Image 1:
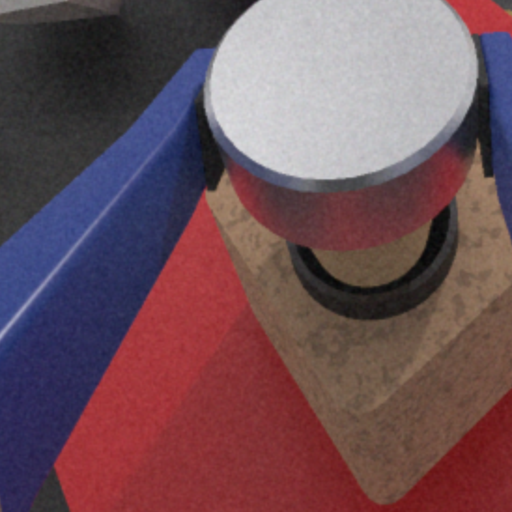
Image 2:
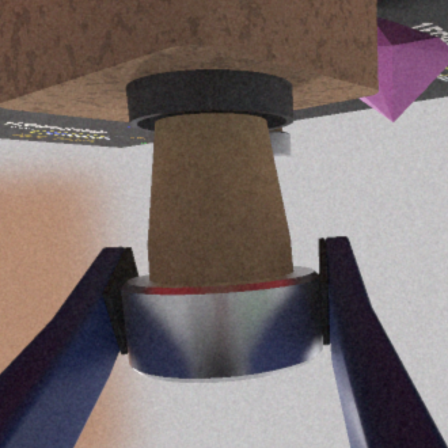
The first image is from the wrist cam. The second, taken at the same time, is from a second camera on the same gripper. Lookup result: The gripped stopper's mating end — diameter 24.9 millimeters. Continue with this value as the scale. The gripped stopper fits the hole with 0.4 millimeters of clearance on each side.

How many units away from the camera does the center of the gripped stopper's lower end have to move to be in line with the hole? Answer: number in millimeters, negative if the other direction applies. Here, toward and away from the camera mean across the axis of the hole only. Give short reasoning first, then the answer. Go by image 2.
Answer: Image 2: leading end at [211, 122], hole at [213, 124]
Image 1: leading end at [370, 226], hole at [370, 213]
Let g be the gap along the axis, d the offset away from image 2's camera, and s the offset to the right in image 2
s ≈ -0.3 mm
In image 2 it looks -0.2 mm out along the axis: 0.99 g + 0.15 d = -0.2
In image 1 it looks -2.0 mm out along the axis: 0.5 g + 0.82 d + 0.29 s = -2.0
Solving: g = 0.2 mm, d = -2.4 mm
Final answer: +2.4
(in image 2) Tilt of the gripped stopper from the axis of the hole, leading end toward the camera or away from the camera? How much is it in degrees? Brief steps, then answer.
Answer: If it were straight, the gripped stopper would be seen about 81° from end-on
It's seen about 81° from end-on
Its rear end leans 81 - 81 = 0°
Final answer: 0°
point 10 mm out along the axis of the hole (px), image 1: [364, 179]
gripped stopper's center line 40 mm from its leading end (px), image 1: [340, 66]
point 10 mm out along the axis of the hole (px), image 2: [217, 182]
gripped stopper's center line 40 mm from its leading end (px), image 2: [228, 350]
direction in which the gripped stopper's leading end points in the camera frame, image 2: [-0.05, -0.98, -0.18]
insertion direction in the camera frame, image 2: [-0.05, -0.98, -0.18]
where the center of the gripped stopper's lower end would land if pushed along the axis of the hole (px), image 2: [211, 121]
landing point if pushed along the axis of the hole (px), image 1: [370, 227]
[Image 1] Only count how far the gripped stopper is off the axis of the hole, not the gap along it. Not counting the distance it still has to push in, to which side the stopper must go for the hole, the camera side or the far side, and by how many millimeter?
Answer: To the far side, 2.4 mm.
